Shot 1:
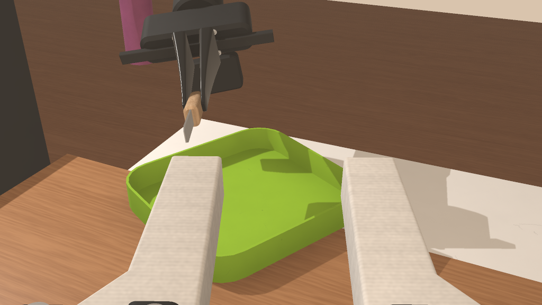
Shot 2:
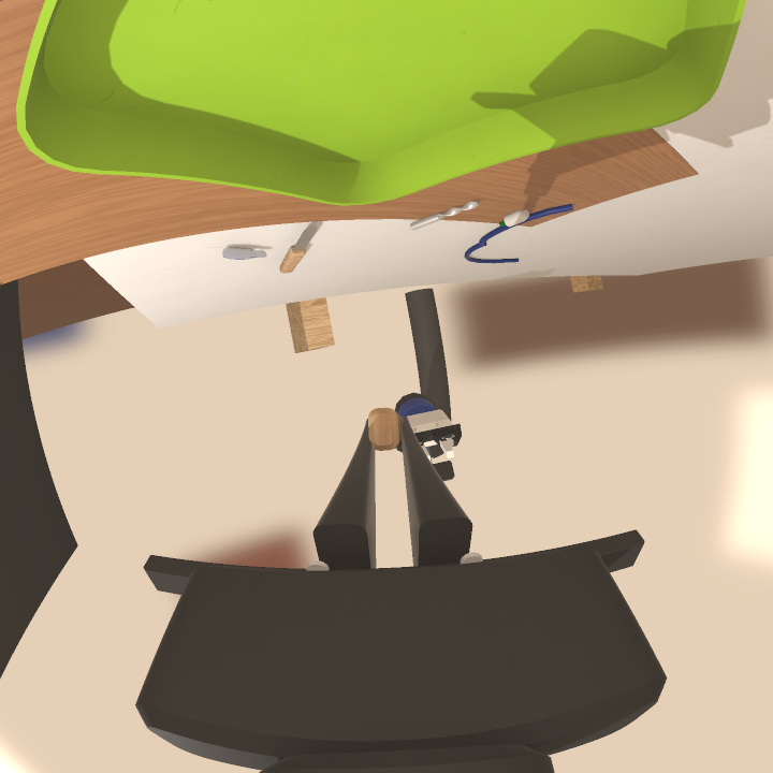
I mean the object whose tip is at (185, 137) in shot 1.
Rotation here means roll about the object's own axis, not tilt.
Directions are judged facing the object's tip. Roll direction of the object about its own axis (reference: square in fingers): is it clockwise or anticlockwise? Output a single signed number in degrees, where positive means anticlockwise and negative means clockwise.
0
